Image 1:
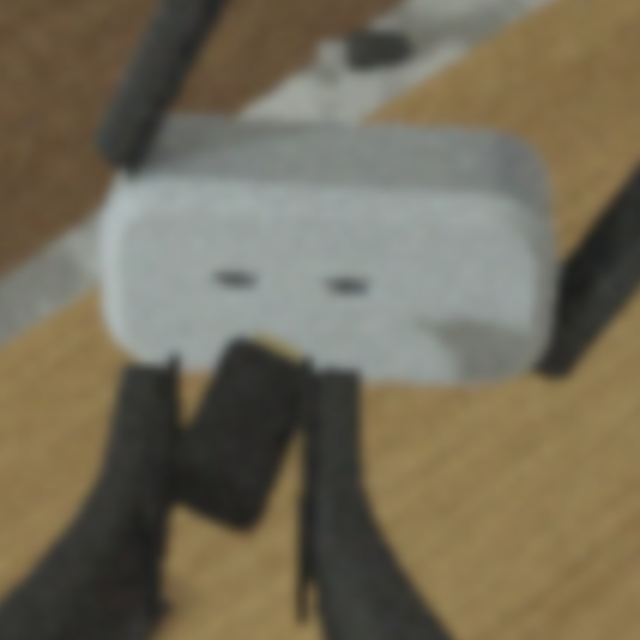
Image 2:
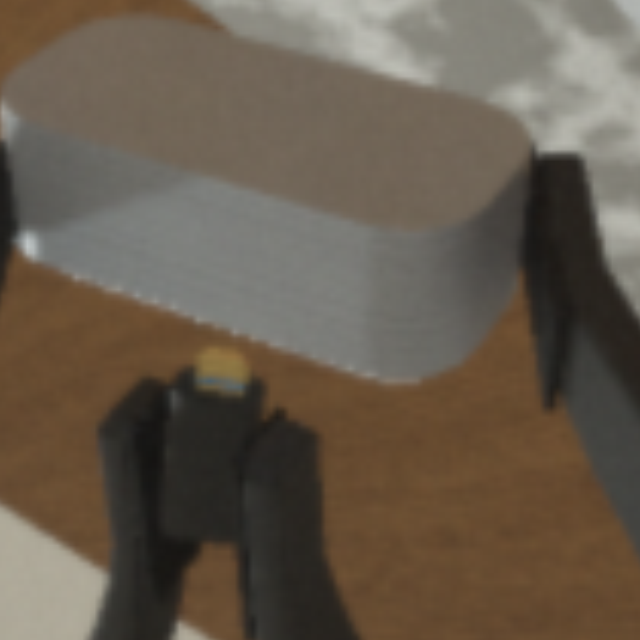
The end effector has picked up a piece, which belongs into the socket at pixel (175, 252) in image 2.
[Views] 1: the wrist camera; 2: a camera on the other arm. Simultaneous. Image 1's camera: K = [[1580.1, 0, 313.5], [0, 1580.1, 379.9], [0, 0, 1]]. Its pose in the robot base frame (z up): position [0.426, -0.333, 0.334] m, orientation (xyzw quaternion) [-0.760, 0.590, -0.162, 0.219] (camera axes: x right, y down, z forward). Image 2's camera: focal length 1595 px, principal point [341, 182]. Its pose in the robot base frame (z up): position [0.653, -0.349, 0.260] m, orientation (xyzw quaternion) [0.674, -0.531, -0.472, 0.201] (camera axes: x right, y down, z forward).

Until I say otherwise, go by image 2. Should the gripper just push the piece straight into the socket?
Not yet. Swing the piece's rear end 6° right and 4° towards the camera, pivoting on its tip. Turn it 22° counterclockwise, as seen from its rear end. Move the piece 0.0046 m left and 0.0024 m away from the camera. Then guide it straight in.
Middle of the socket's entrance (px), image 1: [240, 281]
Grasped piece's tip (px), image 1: [278, 344]
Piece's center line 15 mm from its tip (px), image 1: [241, 431]
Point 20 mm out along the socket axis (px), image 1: [215, 389]
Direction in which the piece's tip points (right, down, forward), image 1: [0.21, -0.55, 0.81]
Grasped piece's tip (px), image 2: [224, 354]
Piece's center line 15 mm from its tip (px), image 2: [210, 458]
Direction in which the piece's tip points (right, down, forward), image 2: [0.14, -0.80, -0.58]
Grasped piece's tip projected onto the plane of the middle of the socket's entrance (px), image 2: [222, 264]
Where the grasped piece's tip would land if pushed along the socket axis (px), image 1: [288, 288]
